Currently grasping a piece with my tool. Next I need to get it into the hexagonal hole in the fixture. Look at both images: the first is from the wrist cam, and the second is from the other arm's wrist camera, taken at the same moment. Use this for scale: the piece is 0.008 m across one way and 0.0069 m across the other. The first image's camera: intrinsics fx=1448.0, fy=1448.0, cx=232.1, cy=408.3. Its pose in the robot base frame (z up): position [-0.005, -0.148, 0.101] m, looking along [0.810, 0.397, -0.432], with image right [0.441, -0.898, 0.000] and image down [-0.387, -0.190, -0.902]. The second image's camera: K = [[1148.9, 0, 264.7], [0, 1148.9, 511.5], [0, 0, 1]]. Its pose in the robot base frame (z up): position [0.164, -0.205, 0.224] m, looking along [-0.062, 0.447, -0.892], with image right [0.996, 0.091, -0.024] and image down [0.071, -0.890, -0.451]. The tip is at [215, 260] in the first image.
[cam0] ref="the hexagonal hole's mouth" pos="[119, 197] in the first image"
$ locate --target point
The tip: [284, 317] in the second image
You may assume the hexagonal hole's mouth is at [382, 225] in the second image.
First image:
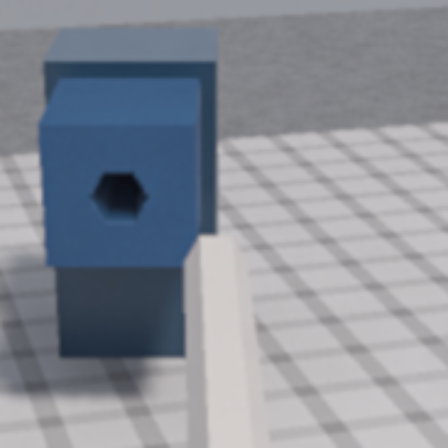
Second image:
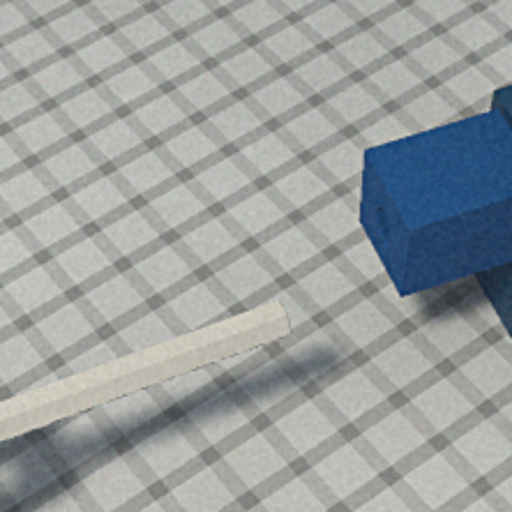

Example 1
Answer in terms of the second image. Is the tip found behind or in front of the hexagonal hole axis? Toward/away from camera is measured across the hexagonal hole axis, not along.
In front
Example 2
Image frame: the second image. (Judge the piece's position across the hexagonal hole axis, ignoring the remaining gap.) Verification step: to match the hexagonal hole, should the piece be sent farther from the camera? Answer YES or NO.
YES
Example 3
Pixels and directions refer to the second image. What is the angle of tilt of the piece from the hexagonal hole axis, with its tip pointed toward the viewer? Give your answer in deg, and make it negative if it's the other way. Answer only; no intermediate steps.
-1
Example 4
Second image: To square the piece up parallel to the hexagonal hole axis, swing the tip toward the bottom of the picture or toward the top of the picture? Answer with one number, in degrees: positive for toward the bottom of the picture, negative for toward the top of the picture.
2
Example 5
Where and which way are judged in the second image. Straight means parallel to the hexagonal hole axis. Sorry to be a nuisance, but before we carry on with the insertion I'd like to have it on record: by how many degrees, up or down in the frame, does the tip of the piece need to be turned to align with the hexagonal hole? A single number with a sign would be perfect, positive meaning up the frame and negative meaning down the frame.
-2°
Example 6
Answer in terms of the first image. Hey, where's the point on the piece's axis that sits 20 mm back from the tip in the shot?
[220, 321]
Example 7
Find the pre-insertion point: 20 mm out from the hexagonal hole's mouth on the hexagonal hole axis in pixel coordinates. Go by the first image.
[108, 243]
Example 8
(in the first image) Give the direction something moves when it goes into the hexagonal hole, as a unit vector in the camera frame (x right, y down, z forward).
[0.00, -0.43, 0.90]
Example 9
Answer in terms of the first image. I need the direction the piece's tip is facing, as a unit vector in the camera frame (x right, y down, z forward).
[-0.04, -0.44, 0.90]
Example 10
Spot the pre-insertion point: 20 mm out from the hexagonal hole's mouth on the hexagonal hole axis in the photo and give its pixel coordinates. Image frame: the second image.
[292, 253]
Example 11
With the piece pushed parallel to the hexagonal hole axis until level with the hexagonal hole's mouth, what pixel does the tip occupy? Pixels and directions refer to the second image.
[411, 276]
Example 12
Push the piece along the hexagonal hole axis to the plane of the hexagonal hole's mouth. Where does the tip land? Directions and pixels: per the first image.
[217, 196]
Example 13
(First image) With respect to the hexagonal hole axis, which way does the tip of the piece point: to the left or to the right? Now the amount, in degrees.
2° left
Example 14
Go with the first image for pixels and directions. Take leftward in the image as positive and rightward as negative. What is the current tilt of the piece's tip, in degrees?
2°
